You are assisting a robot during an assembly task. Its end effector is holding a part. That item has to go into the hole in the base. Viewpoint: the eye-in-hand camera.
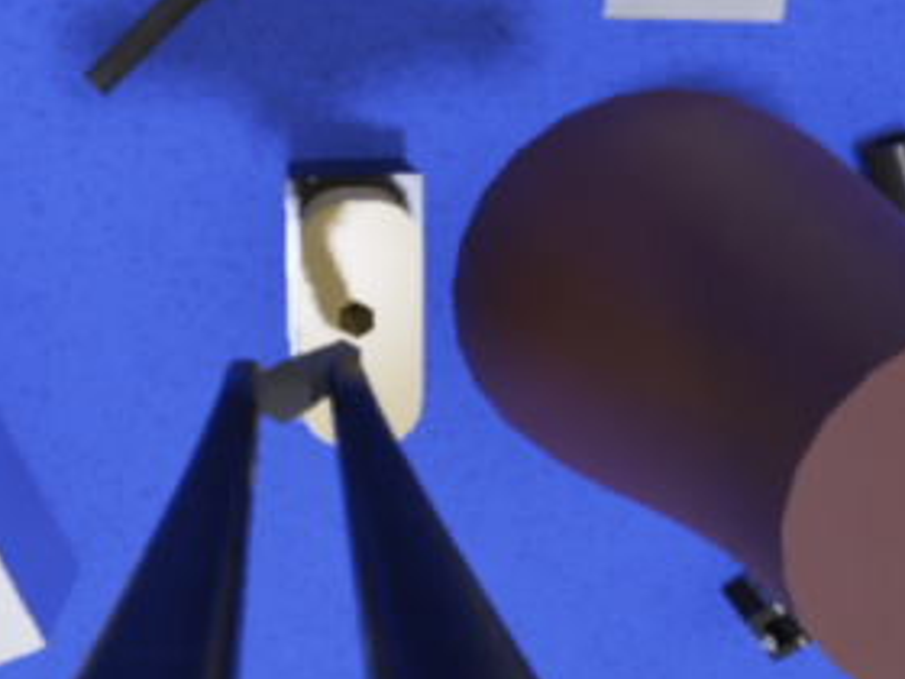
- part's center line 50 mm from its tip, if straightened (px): (359, 472)
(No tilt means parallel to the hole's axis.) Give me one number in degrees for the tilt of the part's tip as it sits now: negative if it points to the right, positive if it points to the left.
-7°
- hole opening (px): (357, 319)
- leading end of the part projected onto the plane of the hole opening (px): (339, 331)
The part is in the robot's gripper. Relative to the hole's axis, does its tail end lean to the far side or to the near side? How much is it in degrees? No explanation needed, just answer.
near side, 16°
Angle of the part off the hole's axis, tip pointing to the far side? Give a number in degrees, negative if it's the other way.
16
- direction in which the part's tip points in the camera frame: [0.22, 0.02, 0.98]
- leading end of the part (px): (343, 359)
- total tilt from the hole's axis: 17°
